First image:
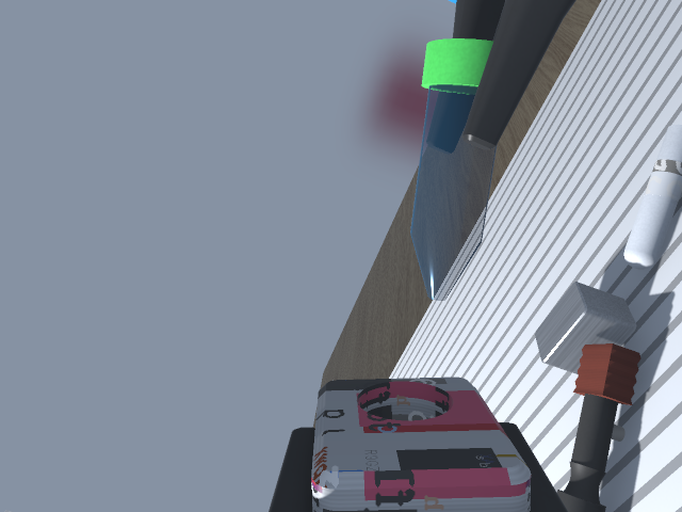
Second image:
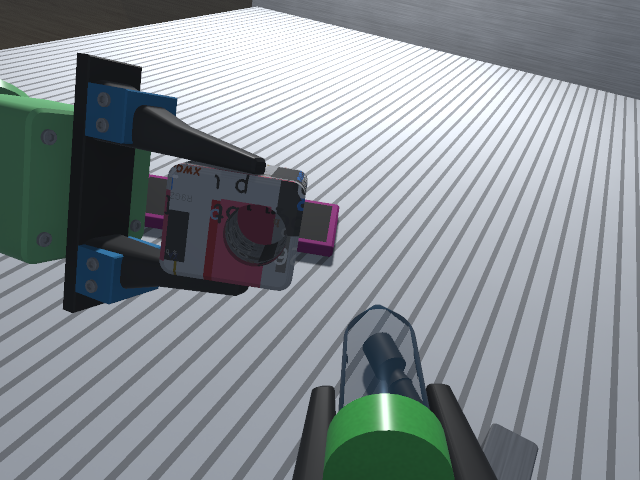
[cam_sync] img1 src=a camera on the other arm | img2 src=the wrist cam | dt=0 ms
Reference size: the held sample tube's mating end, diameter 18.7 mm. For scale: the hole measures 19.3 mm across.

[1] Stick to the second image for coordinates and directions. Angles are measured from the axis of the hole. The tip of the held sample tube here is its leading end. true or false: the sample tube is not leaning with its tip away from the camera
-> true

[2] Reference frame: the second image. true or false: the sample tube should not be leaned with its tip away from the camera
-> false

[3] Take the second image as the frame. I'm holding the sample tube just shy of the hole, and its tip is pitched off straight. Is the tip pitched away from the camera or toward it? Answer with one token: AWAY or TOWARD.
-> TOWARD

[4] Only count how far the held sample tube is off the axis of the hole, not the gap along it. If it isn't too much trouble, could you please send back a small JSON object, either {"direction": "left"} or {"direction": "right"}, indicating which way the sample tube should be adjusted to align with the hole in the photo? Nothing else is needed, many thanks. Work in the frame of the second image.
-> {"direction": "left"}

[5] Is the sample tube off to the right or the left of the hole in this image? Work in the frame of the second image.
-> The right

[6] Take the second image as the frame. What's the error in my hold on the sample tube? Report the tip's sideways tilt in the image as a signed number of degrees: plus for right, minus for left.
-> 4.8°

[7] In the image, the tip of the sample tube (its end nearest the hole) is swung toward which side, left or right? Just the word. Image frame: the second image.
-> right

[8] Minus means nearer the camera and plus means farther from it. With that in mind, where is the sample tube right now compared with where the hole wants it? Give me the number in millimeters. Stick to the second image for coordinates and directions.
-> +19.3 mm
